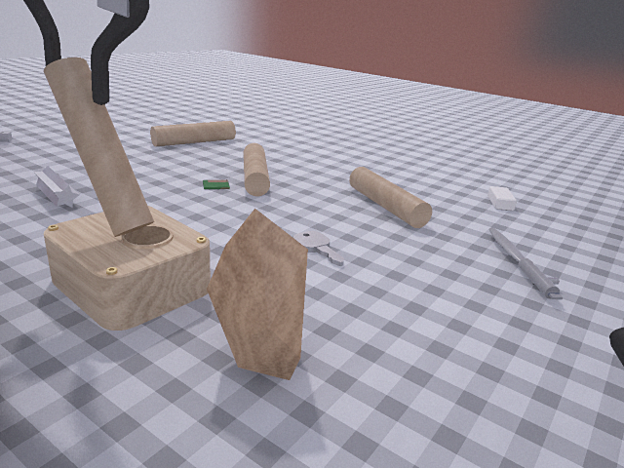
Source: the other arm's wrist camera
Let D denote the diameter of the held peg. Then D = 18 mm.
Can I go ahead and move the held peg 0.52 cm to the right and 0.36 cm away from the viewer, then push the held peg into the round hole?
Not yet. Tilt the held peg's tail end 17° to the right and 29° toward the viewer, pivoting on its lower end. Then make that move, and slide it straight in.
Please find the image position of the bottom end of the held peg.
(134,229)
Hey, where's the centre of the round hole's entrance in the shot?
(147,235)
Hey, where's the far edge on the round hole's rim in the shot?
(146,226)
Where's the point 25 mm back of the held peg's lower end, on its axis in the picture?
(112,176)
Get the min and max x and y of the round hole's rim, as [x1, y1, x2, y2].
[124, 226, 170, 244]
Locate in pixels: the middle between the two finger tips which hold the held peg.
(77,92)
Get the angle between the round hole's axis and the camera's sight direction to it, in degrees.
65°
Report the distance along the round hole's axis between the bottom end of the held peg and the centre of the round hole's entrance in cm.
0.51 cm
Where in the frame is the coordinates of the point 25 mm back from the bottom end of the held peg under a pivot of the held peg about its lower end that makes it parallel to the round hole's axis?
(129,175)
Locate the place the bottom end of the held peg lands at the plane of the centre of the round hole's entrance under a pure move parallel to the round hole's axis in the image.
(135,239)
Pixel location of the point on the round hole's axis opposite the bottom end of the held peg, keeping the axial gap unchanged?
(146,225)
